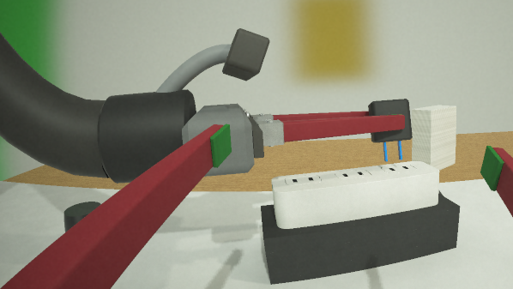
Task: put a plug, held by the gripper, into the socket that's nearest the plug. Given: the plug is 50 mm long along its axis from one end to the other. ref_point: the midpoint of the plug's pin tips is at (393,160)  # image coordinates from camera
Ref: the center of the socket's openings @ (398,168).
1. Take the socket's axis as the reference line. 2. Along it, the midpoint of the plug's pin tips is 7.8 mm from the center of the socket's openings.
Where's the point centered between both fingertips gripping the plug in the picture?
(393,119)
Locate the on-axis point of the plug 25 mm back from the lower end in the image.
(390,131)
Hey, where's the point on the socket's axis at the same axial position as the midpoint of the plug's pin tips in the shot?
(398,159)
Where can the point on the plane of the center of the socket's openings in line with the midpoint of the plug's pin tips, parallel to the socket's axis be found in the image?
(393,169)
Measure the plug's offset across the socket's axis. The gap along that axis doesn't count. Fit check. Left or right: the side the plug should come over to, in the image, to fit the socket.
Right
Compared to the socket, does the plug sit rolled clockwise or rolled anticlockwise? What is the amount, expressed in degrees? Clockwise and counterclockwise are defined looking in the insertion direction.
Can't tell exactly from this view: probably between 30.0° clockwise and 2.0° clockwise. A closer look or another angle would help.
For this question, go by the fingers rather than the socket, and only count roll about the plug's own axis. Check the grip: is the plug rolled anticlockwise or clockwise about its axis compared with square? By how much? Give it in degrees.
Unclear from this view: probably between 31.0° clockwise and 3.0° clockwise. I'd look again from closer, or from another side.
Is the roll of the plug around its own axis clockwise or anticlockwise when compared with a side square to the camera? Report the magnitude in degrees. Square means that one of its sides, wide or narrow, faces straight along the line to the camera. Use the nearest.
Unclear from this view: probably between 0.0° and 28.0° anticlockwise. I'd look again from closer, or from another side.
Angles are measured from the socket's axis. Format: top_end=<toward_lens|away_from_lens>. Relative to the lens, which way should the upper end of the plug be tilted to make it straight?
top_end=toward_lens
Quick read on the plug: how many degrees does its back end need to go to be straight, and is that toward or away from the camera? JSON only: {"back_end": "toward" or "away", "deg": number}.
{"back_end": "toward", "deg": 10.6}
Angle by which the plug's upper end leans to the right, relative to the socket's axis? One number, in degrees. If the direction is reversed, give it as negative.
-4.8
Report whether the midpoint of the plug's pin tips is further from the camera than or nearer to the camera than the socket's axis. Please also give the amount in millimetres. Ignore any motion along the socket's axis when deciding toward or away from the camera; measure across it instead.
Can't tell exactly from this view: somewhere between 15 mm nearer and 2 mm nearer. A closer look or another angle would help.
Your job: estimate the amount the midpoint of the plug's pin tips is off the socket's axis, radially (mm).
6
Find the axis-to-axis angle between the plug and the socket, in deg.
11.6
